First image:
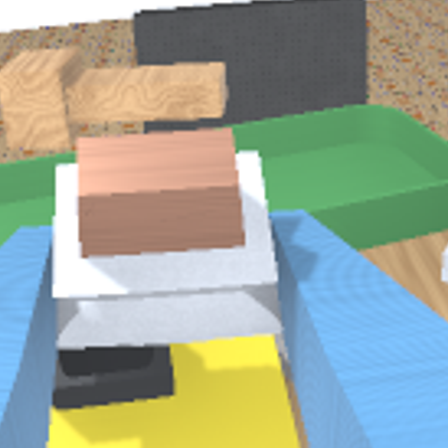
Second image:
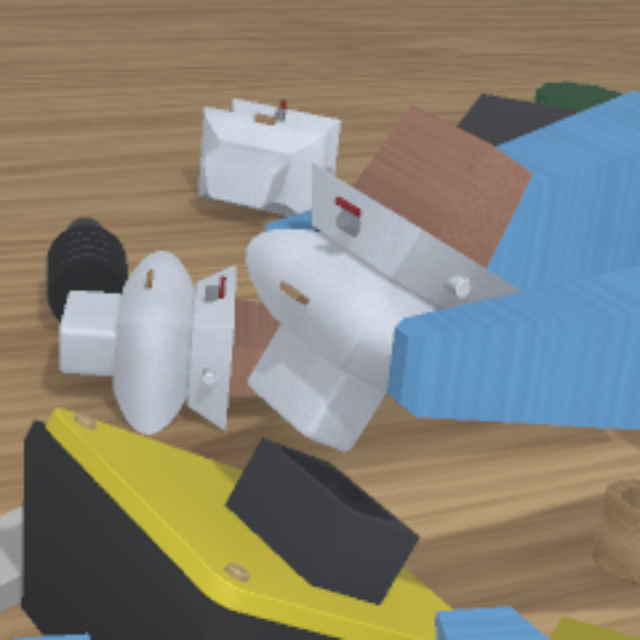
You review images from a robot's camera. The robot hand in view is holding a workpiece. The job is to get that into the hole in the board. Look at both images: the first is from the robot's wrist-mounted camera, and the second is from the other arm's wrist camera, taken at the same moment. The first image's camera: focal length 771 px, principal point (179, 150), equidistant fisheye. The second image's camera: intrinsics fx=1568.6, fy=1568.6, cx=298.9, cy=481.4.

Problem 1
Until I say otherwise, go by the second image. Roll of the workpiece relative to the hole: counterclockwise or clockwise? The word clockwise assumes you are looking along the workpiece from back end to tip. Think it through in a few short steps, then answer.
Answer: Across its tip, its midline runs from (274, 408) to (324, 432)
Matched to the hole, that would run from (275, 410) to (322, 431)
So it's rolled about 5° clockwise
Answer: Clockwise
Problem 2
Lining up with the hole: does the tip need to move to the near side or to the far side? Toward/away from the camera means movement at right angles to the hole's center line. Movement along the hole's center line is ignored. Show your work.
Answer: The second image: tip at (299, 420), hole at (340, 486)
The first image: tip at (169, 317), hole at (104, 345)
Let g be the gap along the axis, d the offset away from the second image's camera, and s the offset to the right in the second image
s ≈ -12.0 mm
In the second image it looks 6.6 mm out along the axis: 0.98 g + 0.18 d = 6.6
In the first image it looks 2.7 mm out along the axis: 0.43 g - 0.69 d - 0.58 s = 2.7
Solving: g = 5.0 mm, d = 9.3 mm
Answer: Near side
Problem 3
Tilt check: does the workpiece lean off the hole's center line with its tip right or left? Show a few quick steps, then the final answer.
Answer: Tip at (299, 420)
50 mm back along its center line: (447, 177)
If it were straight, that would be at (439, 173)
The difference has a component of 9.4 px right
At about 5.74 px/mm, that's 9.4 / 5.74 = 1.6 mm
Its back end leans asin(1.6 / 50) = 2° that way, so its tip points left
Answer: Left
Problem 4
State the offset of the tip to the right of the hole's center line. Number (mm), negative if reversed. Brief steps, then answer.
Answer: Tip at (299, 420), hole at (340, 486)
Gap along the axis ≈ 5.1 mm
Pushed straight in, it lands at (285, 445)
Its miss has a component of 67.5 px left
Scale that way ≈ 5.63 px/mm
Offset = 67.5 / 5.63 = 12.0 mm
Answer: -12.0
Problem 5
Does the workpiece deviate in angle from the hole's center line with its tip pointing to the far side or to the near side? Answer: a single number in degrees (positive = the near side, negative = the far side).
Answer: +1
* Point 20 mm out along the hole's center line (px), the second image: (396, 387)
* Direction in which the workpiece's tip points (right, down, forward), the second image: [-0.51, 0.84, 0.17]
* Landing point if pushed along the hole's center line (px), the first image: (169, 327)
